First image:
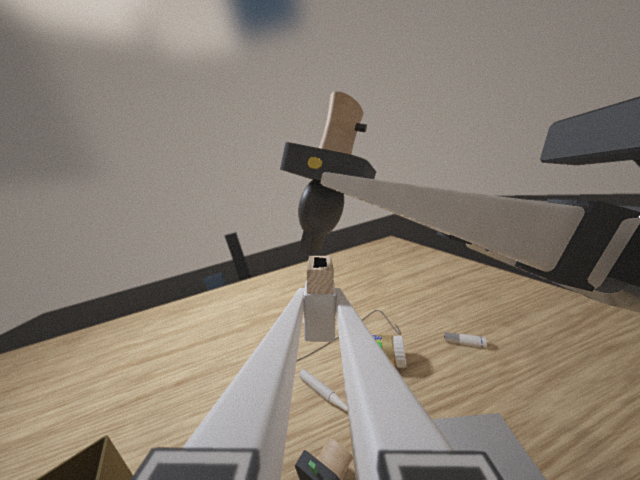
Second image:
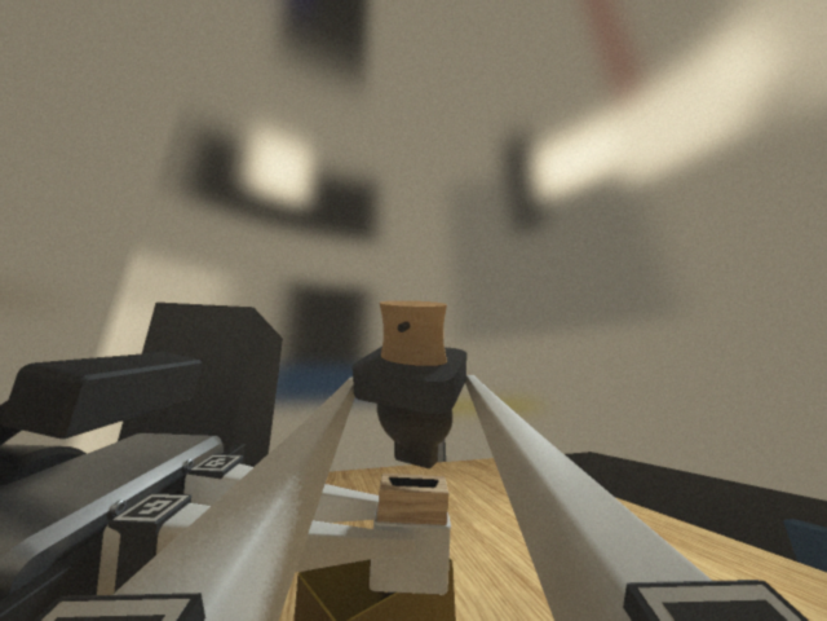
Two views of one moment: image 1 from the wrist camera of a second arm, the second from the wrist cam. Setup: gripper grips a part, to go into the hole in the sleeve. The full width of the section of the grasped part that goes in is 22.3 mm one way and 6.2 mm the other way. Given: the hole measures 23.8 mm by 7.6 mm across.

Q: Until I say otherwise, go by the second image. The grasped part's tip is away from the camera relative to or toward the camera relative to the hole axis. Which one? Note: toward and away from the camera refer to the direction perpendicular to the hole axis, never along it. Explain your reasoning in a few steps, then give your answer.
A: The second image: tip at (414, 460), hole at (413, 482)
The first image: tip at (311, 249), hole at (320, 262)
Let g be the gap along the axis, d the offset away from the second image's camera, and s the offset to the right in the second image
s ≈ -0.3 mm
In the second image it looks 8.9 mm out along the axis: 0.88 g + 0.47 d = 8.9
In the first image it looks -5.2 mm across the axis (right is positive): -1.0 d + 0.05 s = -5.2
Solving: g = 7.3 mm, d = 5.2 mm
=> Away
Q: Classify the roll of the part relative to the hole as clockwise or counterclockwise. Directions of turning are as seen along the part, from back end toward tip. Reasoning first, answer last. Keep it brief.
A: Across its tip, its midline runs from (394, 455) to (435, 465)
Matched to the hole, that would run from (392, 460) to (436, 460)
So it's rolled about 22° clockwise
=> Clockwise
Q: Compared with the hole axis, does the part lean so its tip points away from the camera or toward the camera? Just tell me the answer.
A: Away
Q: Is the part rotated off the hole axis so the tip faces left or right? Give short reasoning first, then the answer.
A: Tip at (414, 460)
50 mm back along its center line: (412, 360)
If it were straight, that would be at (420, 355)
The difference has a component of 6.8 px left
At about 2.13 px/mm, that's 6.8 / 2.13 = 3.2 mm
Its back end leans asin(3.2 / 50) = 4° that way, so its tip points right
=> Right
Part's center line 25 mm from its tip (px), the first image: (322, 207)
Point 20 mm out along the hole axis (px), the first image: (320, 227)
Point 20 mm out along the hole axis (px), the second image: (416, 437)
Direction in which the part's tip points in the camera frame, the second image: [0.01, 0.98, 0.17]
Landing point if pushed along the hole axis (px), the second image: (413, 476)
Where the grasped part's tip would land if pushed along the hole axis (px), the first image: (311, 262)
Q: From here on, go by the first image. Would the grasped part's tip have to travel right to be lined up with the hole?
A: Yes
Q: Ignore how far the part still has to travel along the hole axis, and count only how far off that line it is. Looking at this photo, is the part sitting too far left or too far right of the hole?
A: It's sitting too far left.
